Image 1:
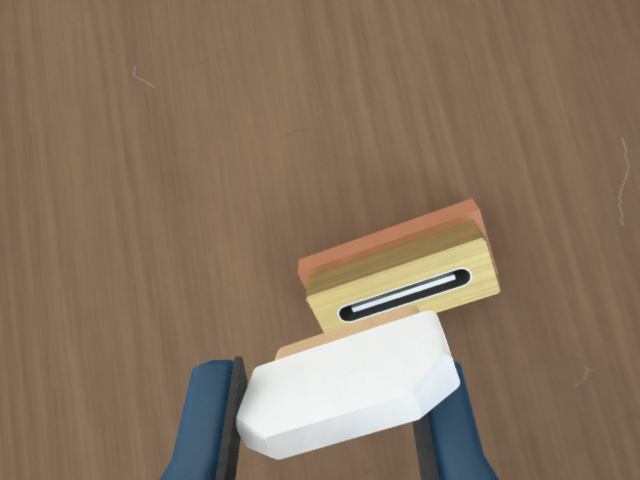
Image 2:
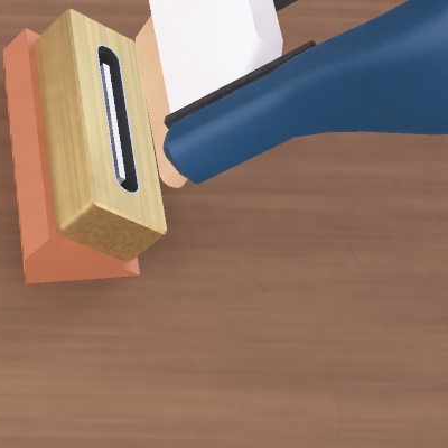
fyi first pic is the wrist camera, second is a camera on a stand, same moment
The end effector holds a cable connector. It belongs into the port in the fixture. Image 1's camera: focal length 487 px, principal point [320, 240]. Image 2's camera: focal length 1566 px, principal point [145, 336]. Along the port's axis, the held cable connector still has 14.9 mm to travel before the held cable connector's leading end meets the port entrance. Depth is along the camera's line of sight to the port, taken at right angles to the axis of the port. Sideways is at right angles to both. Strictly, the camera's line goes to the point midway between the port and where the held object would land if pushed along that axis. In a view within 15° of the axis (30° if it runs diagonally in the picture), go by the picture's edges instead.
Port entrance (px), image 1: [403, 295]
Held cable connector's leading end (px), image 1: [347, 334]
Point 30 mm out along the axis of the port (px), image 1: [426, 393]
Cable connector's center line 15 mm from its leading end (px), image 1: [344, 375]
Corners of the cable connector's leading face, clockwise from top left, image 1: [275, 348], [414, 302], [421, 320], [283, 365]
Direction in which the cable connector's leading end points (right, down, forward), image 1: [0.08, -0.30, 0.95]
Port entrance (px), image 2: [117, 117]
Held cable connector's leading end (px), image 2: [158, 109]
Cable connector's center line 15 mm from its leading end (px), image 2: [206, 45]
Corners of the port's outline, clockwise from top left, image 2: [96, 43], [117, 54], [139, 194], [116, 184]
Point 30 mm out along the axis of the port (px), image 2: [239, 9]
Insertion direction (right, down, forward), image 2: [-0.65, 0.48, 0.59]
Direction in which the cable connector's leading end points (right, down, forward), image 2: [-0.47, 0.53, 0.70]
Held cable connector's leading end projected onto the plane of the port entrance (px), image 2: [97, 161]
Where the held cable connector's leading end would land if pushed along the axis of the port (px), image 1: [344, 293]
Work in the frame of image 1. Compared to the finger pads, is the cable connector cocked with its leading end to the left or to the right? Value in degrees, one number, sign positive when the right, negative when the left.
4.0
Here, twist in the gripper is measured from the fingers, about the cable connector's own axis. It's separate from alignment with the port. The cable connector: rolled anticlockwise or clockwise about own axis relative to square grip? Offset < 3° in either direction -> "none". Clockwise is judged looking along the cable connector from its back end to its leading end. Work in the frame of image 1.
Anticlockwise
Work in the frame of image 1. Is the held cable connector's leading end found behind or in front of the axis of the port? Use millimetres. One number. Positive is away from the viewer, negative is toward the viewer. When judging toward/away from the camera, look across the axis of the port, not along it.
-3.2
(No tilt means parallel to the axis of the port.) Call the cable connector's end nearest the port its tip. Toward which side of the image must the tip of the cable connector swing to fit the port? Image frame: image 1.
Left
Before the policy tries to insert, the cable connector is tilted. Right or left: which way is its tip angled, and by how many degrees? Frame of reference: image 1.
Right, 2.2 degrees
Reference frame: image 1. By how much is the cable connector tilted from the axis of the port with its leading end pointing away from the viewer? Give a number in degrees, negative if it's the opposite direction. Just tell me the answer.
12.2
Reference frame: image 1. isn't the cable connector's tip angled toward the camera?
no
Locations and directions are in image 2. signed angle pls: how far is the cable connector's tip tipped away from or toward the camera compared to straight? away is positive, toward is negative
+7.7°
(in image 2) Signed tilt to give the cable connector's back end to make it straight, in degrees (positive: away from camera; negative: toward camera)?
+7.7°
